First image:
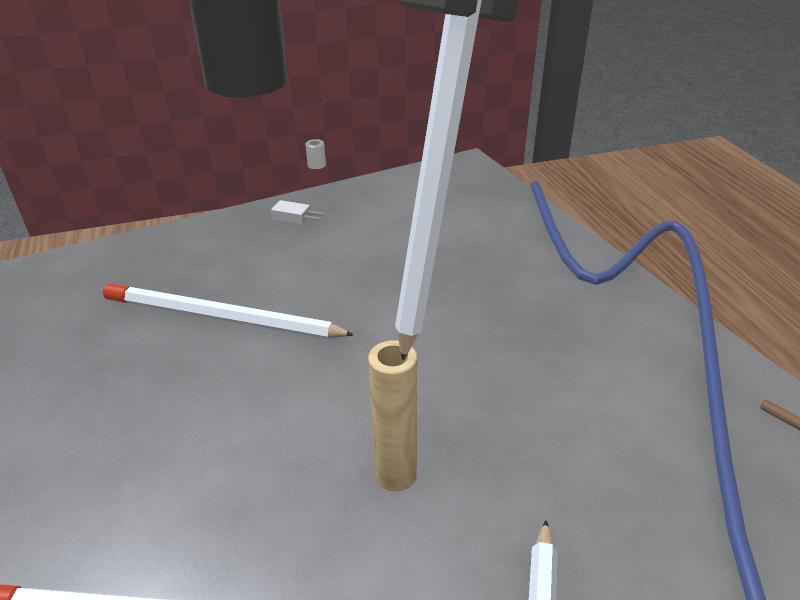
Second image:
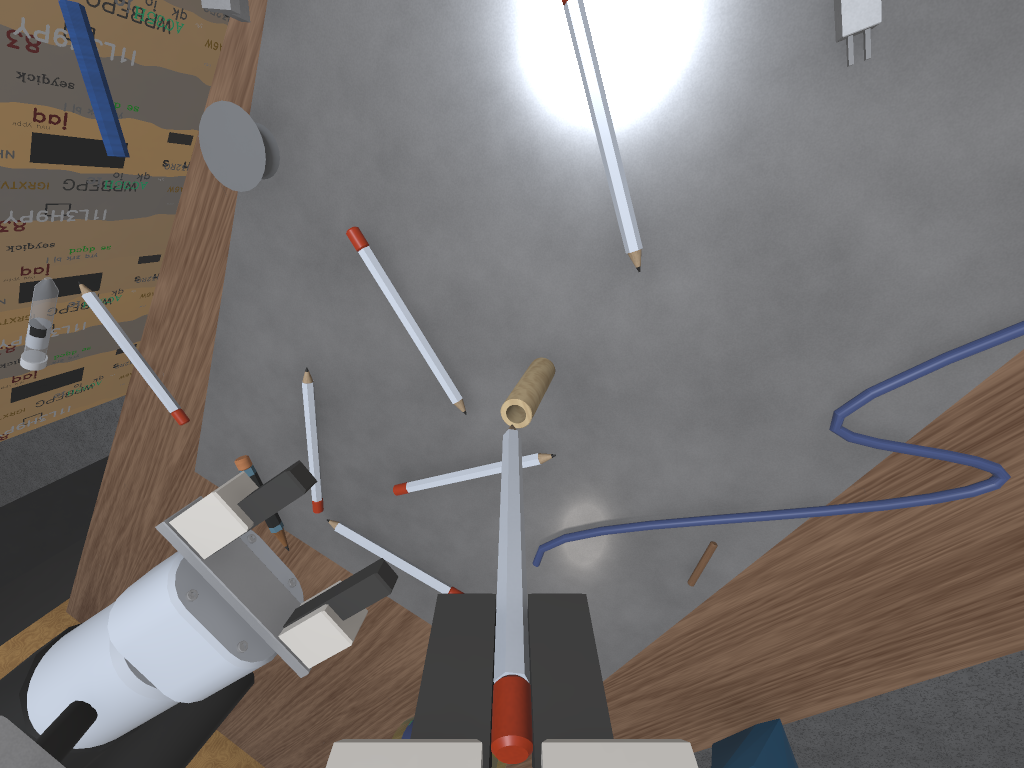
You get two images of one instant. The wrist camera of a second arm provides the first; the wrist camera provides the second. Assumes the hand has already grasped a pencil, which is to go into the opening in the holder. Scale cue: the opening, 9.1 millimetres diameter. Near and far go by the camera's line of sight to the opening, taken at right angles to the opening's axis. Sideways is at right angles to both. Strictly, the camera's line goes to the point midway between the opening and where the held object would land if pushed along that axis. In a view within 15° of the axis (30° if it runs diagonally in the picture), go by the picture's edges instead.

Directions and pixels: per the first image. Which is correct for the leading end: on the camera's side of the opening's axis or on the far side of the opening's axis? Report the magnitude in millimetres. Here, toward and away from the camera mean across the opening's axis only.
camera's side, 3.8 mm
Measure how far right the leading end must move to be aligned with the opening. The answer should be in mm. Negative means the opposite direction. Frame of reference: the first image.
-3.0
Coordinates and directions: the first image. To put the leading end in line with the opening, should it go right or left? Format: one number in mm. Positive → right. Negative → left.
-3.0
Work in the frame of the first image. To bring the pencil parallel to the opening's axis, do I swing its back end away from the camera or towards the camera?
towards
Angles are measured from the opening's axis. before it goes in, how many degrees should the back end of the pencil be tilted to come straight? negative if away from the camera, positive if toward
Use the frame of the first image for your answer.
+13°
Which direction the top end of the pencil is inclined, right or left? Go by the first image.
It is inclined to the right.
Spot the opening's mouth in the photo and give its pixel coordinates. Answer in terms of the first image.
(392, 355)
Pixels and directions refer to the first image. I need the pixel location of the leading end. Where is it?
(403, 359)
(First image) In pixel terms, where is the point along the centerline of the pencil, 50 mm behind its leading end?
(431, 192)
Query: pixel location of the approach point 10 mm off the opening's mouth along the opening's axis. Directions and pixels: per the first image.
(392, 330)
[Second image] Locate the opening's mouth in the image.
(516, 414)
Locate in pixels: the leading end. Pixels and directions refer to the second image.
(512, 425)
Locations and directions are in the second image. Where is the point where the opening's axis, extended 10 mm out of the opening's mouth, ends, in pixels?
(509, 424)
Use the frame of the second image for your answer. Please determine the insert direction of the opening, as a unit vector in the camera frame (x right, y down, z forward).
[0.27, -0.38, 0.88]
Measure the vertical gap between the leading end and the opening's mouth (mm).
1.9 mm
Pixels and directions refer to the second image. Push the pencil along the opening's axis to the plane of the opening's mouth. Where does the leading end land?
(513, 423)
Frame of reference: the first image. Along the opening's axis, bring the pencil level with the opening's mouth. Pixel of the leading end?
(403, 364)
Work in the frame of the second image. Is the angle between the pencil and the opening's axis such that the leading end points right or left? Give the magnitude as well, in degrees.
left, 14°
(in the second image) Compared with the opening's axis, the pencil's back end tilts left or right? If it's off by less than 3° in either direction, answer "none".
right
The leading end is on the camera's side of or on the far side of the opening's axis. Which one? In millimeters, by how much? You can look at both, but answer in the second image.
far side, 4.7 mm
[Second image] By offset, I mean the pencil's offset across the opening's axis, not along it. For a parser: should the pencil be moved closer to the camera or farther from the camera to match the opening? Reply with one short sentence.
It should be moved closer to the camera.
